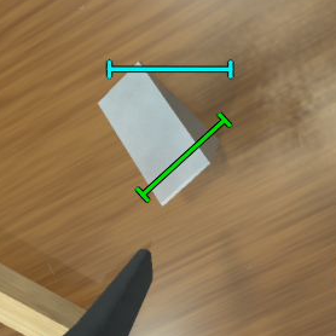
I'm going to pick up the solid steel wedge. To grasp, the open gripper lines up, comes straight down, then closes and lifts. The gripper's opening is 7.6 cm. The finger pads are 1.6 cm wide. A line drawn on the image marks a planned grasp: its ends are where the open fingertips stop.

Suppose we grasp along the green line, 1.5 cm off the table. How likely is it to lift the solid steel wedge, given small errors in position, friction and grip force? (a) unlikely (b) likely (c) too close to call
b
